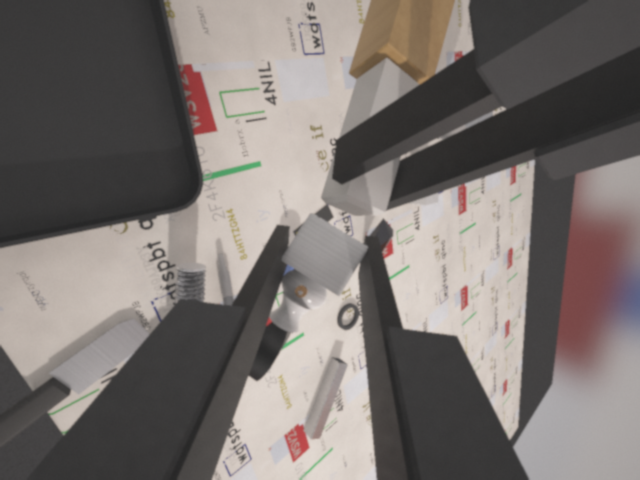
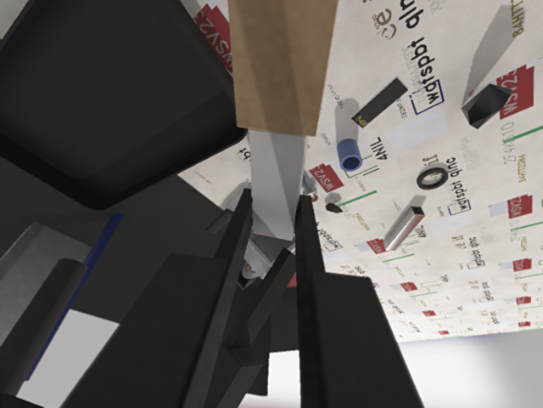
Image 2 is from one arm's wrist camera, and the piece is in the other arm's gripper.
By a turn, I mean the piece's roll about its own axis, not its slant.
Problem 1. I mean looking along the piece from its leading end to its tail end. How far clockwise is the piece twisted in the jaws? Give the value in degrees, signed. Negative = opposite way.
1
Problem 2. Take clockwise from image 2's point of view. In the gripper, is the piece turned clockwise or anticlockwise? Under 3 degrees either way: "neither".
neither
